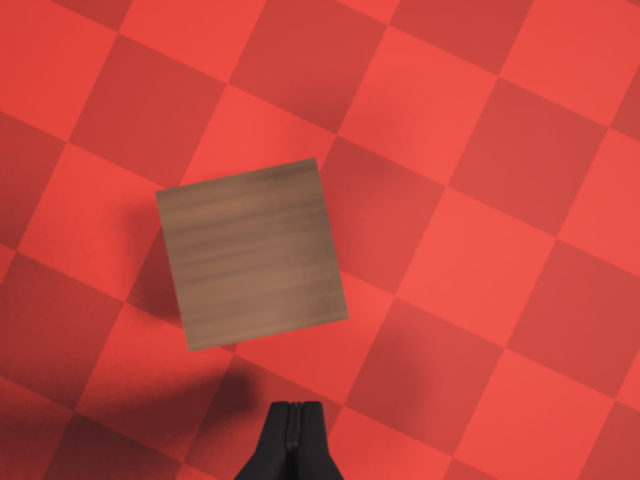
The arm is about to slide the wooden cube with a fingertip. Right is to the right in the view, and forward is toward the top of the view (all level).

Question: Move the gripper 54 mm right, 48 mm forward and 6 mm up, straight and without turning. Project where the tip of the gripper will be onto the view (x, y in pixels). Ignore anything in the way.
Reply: (455, 296)

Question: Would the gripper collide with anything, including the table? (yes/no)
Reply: no
